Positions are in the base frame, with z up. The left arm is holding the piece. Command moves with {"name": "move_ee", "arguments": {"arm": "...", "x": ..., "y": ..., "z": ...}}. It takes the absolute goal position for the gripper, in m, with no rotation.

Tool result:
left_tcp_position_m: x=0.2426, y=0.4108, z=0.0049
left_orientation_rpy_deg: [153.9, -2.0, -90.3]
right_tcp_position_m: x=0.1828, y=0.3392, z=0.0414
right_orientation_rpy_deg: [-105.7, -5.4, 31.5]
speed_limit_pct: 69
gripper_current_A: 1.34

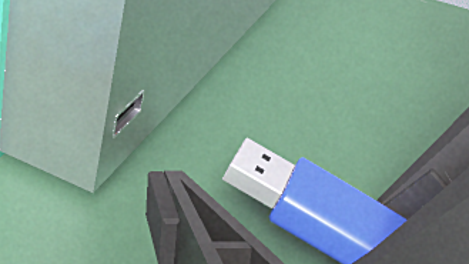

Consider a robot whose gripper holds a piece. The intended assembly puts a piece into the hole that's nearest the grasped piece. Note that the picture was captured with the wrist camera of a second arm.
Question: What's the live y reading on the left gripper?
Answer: 0.4108
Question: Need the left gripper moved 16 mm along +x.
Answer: {"name": "move_ee", "arguments": {"arm": "left", "x": 0.2586, "y": 0.4108, "z": 0.0049}}
